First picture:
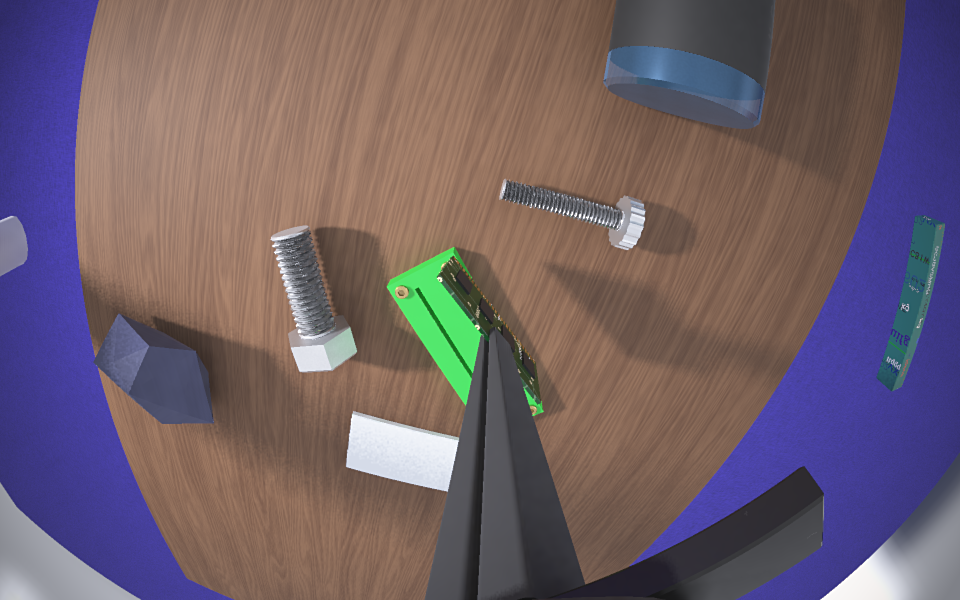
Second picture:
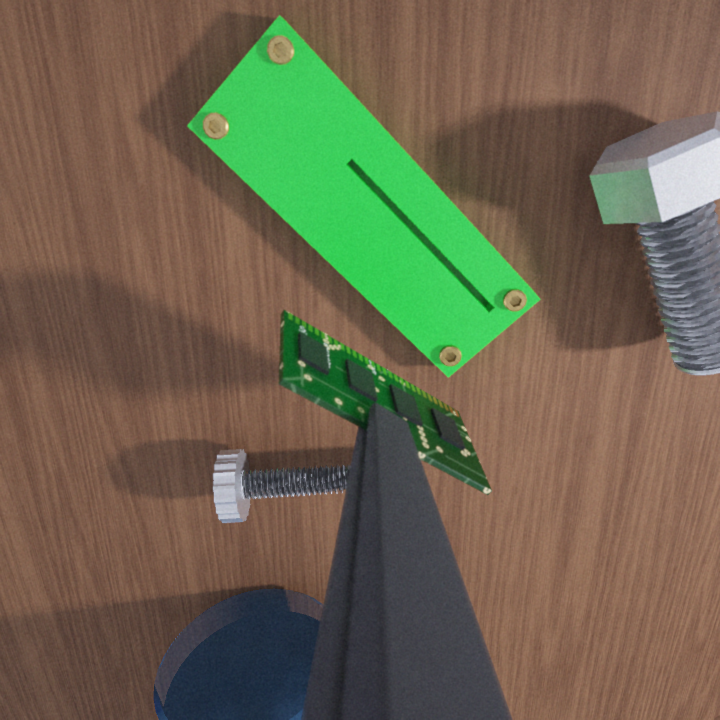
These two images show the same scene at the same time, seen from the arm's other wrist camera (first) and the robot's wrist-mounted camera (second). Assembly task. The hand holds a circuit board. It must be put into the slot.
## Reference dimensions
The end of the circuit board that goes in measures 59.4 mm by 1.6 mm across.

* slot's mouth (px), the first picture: (447, 338)
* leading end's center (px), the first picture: (494, 311)
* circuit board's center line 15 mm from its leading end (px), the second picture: (382, 394)
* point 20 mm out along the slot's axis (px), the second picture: (431, 257)
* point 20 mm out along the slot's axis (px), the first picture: (444, 359)
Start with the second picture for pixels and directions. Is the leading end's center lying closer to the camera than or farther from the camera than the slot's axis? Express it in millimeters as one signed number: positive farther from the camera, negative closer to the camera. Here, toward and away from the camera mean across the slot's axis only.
26.5
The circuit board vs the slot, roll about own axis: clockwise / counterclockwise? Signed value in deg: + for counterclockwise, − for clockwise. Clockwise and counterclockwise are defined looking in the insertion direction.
10
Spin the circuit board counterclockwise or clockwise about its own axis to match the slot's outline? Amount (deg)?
10 degrees clockwise
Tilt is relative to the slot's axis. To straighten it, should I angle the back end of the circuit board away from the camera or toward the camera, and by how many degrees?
Toward the camera, 7 degrees
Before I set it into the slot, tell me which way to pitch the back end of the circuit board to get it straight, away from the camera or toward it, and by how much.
Toward the camera by 7°
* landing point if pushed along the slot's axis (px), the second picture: (373, 337)
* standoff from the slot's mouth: 20.4 mm
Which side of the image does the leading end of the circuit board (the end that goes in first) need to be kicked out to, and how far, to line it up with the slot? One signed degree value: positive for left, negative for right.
-4°
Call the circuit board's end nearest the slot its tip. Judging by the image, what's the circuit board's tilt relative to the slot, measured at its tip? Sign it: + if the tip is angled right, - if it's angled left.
-4°
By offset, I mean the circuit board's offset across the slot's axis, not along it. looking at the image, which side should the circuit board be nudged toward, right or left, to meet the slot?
right
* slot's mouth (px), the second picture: (423, 239)
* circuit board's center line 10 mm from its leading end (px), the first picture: (494, 319)
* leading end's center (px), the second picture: (374, 365)
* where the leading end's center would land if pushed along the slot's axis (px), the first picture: (493, 292)
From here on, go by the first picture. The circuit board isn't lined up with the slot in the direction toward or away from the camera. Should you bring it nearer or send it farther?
Farther
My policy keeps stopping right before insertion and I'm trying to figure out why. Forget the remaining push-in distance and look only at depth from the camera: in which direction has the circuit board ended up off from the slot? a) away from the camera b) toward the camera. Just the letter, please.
b
